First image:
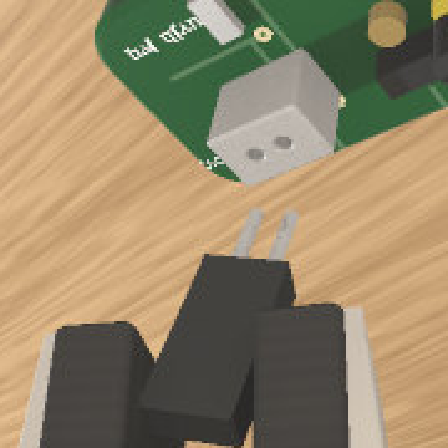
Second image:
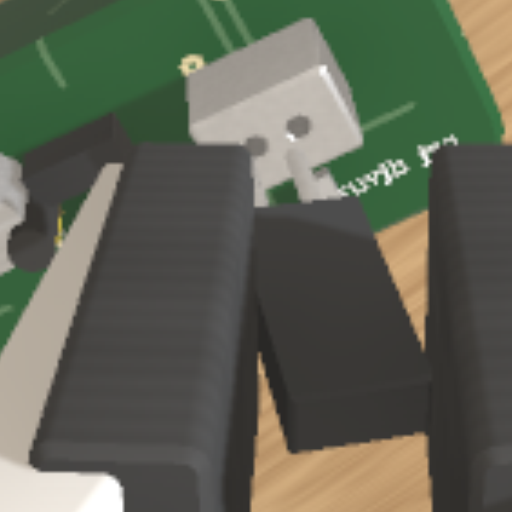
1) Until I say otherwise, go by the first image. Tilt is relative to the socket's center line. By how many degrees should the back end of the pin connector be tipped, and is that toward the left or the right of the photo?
8.3°, toward the right.
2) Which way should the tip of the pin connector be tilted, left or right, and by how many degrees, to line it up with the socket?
Left, 8.3 degrees
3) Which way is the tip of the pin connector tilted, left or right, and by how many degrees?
Right, 8.3 degrees
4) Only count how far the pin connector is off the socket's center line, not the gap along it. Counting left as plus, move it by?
1.6 mm
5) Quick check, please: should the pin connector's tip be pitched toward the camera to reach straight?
Yes
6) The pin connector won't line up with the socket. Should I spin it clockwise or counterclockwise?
Spin it 25.2° counterclockwise.
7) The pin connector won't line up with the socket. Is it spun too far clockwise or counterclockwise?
It's spun 25.2° too far clockwise.
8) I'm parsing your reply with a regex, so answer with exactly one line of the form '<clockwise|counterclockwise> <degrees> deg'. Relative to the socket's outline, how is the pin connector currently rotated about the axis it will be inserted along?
clockwise 25.2 deg
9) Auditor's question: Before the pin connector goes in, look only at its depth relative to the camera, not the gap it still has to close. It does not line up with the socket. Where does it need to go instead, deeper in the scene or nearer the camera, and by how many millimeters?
Nearer the camera, 1.7 mm
